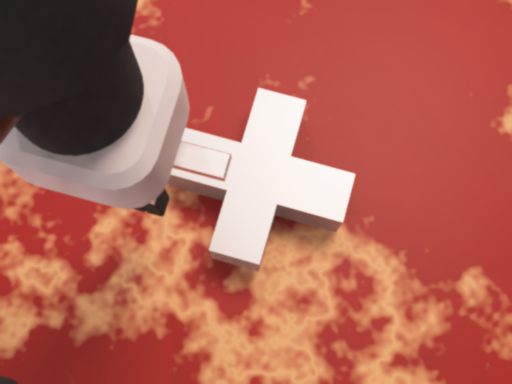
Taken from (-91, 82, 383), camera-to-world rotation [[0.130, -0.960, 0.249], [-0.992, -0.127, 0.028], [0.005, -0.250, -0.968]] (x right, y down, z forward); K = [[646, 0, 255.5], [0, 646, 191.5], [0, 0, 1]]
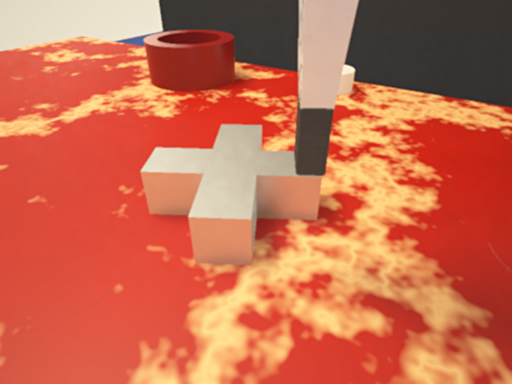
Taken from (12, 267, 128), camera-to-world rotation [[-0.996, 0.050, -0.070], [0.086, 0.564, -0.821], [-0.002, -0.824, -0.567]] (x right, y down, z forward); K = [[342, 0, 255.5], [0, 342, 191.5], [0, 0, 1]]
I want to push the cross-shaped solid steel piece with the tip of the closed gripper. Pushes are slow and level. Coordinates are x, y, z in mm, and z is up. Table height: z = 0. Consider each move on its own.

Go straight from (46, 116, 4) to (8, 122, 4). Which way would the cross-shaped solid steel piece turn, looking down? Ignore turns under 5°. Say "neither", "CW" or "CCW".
CCW

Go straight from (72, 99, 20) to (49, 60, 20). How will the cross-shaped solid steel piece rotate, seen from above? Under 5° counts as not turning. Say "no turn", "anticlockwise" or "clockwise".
clockwise

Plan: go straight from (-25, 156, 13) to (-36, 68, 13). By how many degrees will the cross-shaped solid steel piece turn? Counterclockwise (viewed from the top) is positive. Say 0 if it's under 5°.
44

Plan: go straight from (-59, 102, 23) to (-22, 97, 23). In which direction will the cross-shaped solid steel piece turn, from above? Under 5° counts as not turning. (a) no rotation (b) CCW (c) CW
a

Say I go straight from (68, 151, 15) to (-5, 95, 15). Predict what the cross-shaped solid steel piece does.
It slides, and turns counterclockwise by about 25° (seen from above).
